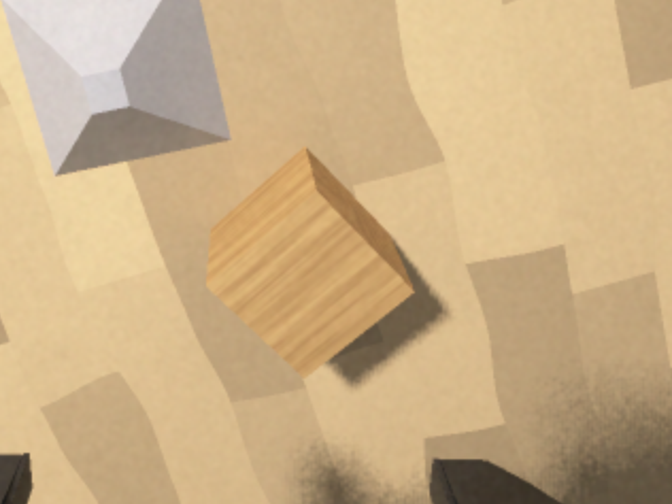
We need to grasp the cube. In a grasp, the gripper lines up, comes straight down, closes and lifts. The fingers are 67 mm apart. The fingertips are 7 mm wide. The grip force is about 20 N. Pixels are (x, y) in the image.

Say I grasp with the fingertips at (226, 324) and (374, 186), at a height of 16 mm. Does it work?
Yes.
